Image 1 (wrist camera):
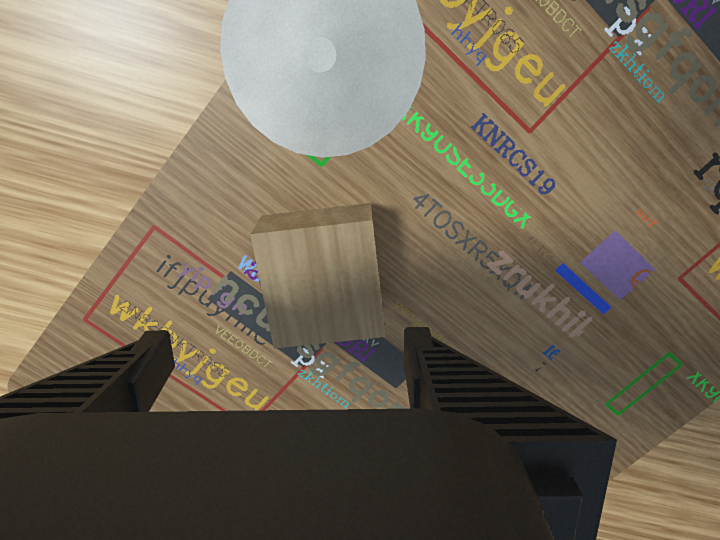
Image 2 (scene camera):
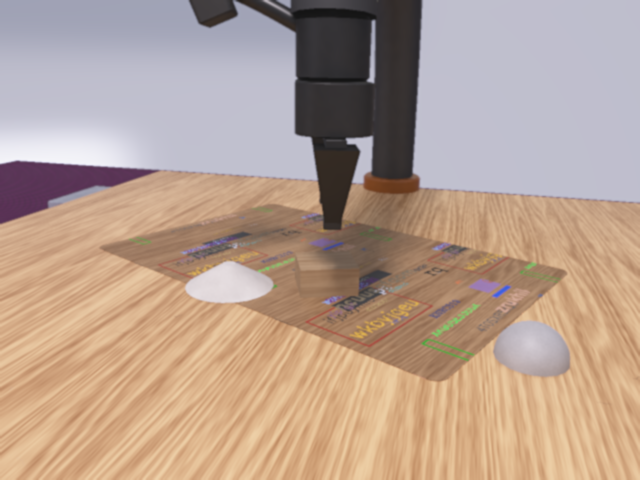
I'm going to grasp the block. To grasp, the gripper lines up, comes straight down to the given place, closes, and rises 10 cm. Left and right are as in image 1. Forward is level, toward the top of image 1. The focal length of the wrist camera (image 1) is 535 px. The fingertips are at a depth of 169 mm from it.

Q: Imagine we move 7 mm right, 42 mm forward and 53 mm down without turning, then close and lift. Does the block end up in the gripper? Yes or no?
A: No

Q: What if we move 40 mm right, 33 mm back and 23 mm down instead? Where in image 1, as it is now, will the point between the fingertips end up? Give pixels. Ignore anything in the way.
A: (404, 391)

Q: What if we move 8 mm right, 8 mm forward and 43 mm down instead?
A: (321, 270)

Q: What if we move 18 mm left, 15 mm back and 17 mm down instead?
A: (244, 359)

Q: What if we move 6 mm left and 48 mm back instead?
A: (278, 467)
